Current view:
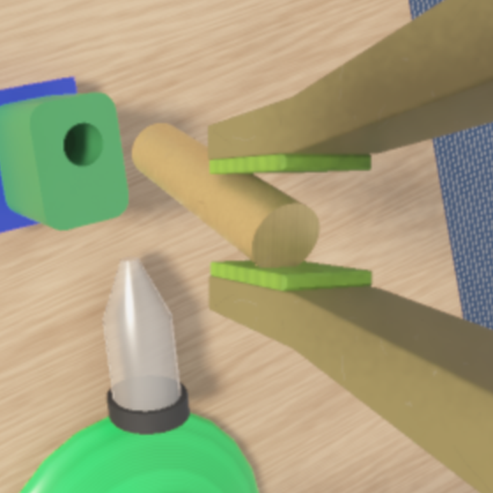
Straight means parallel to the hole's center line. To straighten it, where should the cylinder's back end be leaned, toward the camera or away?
It should be leaned away from the camera.

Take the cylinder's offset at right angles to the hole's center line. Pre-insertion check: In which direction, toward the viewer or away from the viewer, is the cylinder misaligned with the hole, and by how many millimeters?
Toward the viewer, 2.8 mm

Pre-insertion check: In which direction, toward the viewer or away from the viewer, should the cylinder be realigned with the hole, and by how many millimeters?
Away from the viewer, 2.8 mm

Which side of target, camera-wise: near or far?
Near.

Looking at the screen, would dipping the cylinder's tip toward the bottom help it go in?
Yes
